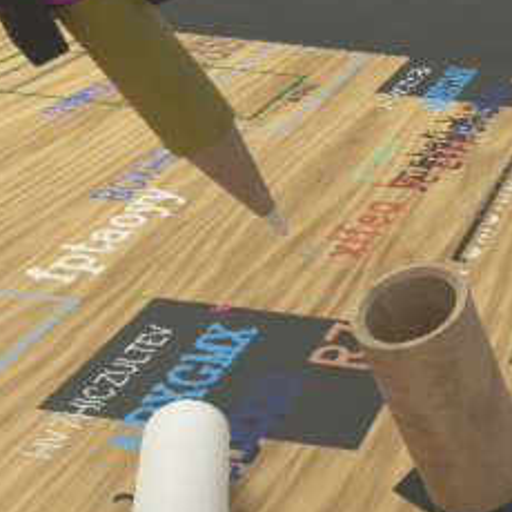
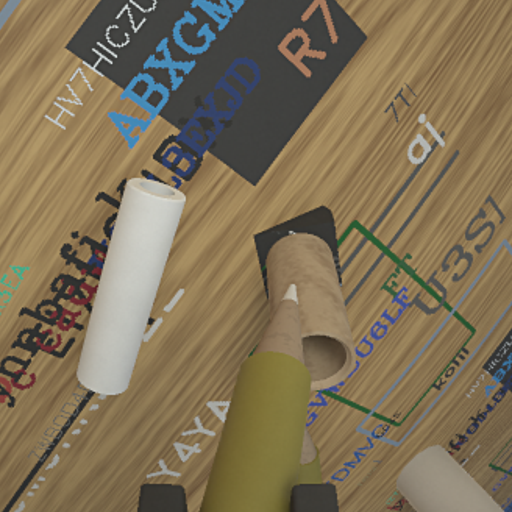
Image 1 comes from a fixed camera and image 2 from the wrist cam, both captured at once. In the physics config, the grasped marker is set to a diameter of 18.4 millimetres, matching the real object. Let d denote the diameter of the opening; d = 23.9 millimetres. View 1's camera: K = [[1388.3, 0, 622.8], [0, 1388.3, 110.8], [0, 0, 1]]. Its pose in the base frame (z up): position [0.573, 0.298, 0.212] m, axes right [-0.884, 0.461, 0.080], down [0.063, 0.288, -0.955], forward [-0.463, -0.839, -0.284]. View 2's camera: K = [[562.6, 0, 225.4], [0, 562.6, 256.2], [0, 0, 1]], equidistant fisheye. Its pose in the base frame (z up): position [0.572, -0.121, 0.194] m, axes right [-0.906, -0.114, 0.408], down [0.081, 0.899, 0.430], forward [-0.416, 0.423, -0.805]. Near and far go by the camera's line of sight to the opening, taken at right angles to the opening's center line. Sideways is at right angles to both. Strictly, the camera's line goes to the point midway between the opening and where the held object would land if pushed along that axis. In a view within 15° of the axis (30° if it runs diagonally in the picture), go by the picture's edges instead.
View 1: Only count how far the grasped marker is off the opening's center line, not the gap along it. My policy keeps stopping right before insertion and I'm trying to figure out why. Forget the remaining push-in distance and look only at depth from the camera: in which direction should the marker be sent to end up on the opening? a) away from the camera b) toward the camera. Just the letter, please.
b
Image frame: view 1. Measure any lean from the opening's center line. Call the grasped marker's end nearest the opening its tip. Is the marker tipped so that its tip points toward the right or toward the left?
Its tip points toward the right.
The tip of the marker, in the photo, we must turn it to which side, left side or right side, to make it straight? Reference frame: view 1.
left
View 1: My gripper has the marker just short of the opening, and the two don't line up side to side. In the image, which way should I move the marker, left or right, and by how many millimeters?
Right, 20.7 mm
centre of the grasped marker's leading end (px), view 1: (286, 233)
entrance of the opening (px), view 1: (408, 304)
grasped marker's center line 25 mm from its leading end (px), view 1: (235, 171)
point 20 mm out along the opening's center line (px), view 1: (383, 245)
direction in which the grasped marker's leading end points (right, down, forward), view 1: [0.37, 0.69, 0.62]
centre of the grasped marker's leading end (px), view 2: (292, 286)
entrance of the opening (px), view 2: (315, 362)
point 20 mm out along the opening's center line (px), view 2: (320, 403)
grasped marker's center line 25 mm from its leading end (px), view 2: (282, 339)
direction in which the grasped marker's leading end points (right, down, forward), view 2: [0.20, -0.53, 0.82]
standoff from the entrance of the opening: 0.88 cm
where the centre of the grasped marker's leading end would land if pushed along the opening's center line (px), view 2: (290, 269)
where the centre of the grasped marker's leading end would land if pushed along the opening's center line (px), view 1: (298, 258)
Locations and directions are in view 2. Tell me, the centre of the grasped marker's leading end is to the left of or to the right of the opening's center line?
left
